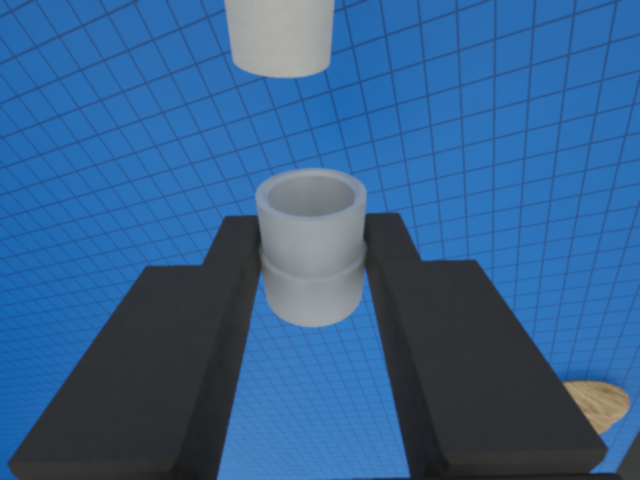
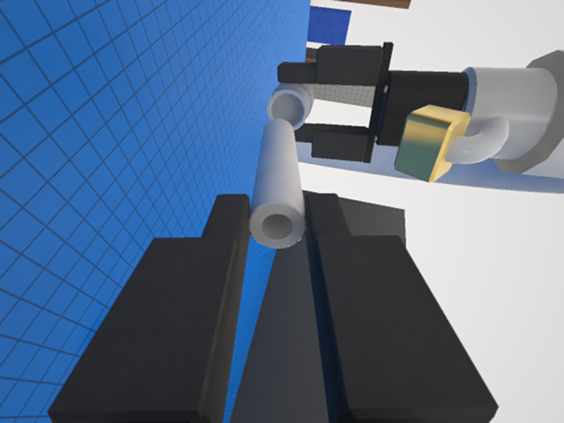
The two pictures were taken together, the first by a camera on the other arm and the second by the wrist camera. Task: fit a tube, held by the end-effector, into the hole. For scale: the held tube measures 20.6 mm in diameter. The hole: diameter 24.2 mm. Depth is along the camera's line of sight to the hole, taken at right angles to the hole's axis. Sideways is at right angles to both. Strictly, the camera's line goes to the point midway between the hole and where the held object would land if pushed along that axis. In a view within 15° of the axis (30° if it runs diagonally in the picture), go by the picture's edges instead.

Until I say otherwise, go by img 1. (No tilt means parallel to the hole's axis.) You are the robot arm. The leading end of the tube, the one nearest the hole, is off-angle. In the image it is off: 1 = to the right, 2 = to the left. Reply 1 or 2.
2
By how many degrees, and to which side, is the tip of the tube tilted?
3° to the left
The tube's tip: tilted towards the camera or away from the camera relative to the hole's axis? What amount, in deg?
Away, 12°
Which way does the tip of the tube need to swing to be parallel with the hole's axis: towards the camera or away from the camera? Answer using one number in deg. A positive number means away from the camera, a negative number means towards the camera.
-12
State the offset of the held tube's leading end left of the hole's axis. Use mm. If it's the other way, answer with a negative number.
5.4
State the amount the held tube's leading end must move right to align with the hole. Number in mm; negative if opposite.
5.4
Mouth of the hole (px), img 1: x=311, y=190
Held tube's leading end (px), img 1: x=282, y=58
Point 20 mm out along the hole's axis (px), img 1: x=308, y=115
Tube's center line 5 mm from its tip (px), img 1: x=281, y=31
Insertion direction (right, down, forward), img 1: [0.01, 0.80, 0.60]
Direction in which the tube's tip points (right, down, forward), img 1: [-0.06, 0.67, 0.74]
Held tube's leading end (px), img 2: x=278, y=134
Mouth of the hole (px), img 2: x=286, y=111
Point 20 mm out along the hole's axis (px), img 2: x=281, y=120
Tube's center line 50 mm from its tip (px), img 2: x=278, y=164
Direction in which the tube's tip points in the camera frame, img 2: [-0.01, -0.55, 0.84]
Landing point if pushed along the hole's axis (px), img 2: x=286, y=118
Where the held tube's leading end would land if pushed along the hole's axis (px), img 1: x=291, y=191
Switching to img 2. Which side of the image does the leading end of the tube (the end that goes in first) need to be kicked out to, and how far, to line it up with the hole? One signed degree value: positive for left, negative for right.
-8°
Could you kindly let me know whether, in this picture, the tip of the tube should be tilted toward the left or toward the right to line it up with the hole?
The tip should be tilted toward the right.
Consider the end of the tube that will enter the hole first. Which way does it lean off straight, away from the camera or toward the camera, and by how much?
Away from the camera, 9°
